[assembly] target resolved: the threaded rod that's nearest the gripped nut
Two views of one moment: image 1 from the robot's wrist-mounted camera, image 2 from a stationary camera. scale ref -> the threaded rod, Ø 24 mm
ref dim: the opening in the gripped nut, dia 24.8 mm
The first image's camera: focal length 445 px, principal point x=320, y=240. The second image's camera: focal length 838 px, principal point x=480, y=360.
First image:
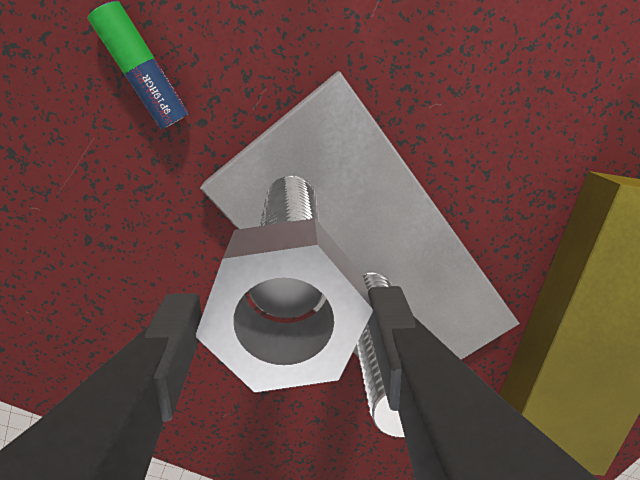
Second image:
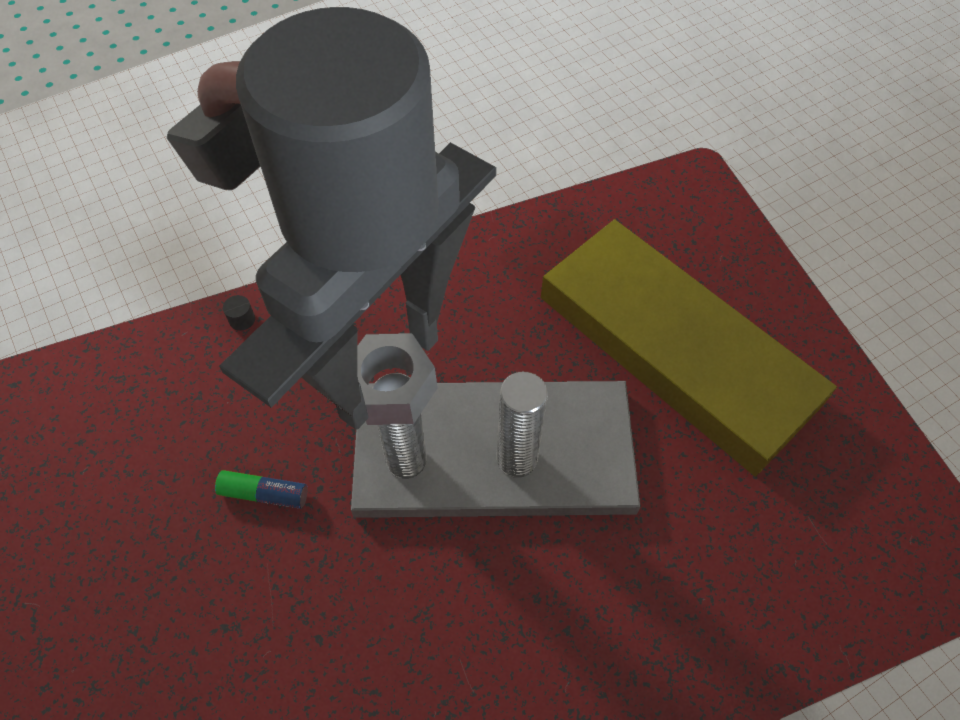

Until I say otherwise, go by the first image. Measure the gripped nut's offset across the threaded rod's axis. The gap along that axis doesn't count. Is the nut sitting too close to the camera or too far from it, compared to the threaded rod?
Too close
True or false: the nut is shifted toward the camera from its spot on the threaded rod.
True
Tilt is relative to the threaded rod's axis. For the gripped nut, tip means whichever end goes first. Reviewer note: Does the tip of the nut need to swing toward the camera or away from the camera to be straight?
The tip needs to swing 2° toward the camera.
